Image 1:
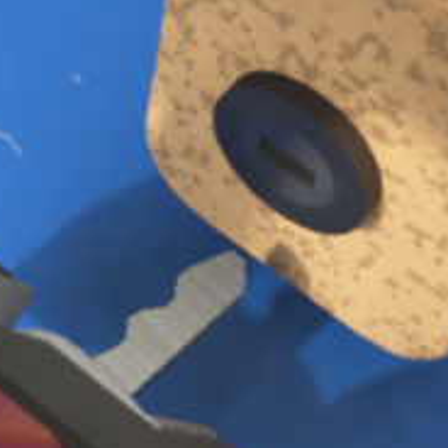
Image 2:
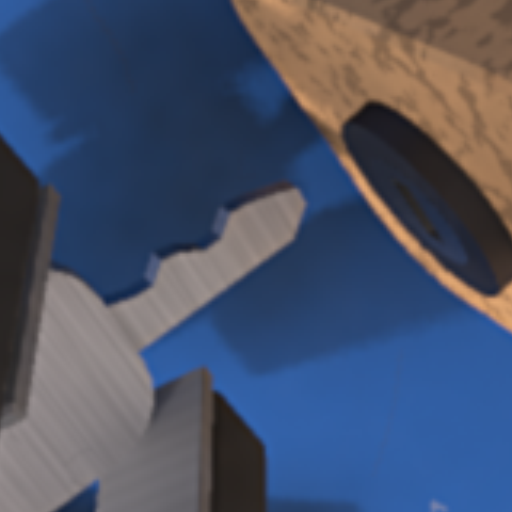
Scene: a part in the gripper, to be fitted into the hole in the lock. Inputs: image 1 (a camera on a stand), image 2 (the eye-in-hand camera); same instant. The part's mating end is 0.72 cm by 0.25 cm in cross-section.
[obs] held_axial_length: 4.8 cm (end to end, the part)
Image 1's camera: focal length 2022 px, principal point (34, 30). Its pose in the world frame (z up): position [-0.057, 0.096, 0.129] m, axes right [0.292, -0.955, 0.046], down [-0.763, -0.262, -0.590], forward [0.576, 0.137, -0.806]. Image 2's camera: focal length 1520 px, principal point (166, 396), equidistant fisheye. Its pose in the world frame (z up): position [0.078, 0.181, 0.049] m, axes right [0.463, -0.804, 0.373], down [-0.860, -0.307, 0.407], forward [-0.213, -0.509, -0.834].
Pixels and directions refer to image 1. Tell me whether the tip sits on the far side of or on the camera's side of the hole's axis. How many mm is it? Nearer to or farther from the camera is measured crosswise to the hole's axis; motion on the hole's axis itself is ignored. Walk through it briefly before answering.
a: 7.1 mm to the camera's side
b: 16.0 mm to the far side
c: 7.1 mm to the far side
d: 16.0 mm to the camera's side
Image 1: tip at (237, 261), hole at (287, 162)
Image 2: tip at (295, 191), hole at (418, 211)
Let g be the gap along the axis, d the offset away from image 1's camera, and s the offset to the right in image 1
s ≈ 3.5 mm
In image 1 it looks 12.8 mm out along the axis: 0.86 g + 0.51 d = 12.8
In image 2 it looks -9.9 mm across the axis (down is positive): -0.76 d + 0.65 s = -9.9
Solving: g = 5.4 mm, d = 16.0 mm
Answer: b
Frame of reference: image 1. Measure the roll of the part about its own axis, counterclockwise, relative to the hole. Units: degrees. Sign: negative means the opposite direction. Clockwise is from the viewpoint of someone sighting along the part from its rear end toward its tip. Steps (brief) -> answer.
Across its tip, its midline runs from (230, 255) to (244, 266)
Matched to the hole, that would run from (230, 255) to (244, 266)
So it's rolled about 0°
Answer: 0
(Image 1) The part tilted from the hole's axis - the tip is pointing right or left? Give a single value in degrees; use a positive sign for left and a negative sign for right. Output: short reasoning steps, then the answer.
Tip at (237, 261)
20 mm back along its center line: (121, 365)
If it were straight, that would be at (133, 373)
The difference has a component of 13.9 px left
At about 8.7 px/mm, that's 13.9 / 8.7 = 1.6 mm
Its rear end leans asin(1.6 / 20) = 5° that way, so its tip points right
Answer: -5
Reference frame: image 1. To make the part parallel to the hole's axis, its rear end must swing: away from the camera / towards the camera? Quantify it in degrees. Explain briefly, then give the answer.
If it were straight, the part would be seen about 62° from end-on
It's seen about 66° from end-on
Its rear end leans 66 - 62 = 4° away from the camera, so its tip points towards the camera
Answer: 4 deg towards
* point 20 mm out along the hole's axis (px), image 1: (181, 276)
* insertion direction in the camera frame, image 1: [0.65, -0.60, 0.47]
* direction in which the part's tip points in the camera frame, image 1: [0.72, -0.56, 0.41]
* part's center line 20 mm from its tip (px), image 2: (137, 306)
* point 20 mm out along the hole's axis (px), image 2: (260, 352)
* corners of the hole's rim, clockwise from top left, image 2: (390, 176), (407, 186), (446, 245), (429, 234)
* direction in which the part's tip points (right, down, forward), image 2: [0.81, -0.59, 0.03]
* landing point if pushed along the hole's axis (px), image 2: (334, 157)
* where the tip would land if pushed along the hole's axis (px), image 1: (263, 232)
